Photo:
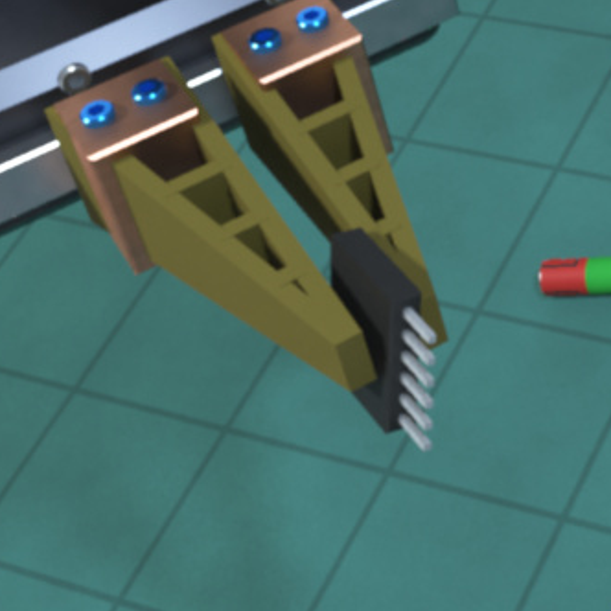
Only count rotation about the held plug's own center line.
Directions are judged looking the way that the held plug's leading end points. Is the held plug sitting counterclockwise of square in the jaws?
Yes
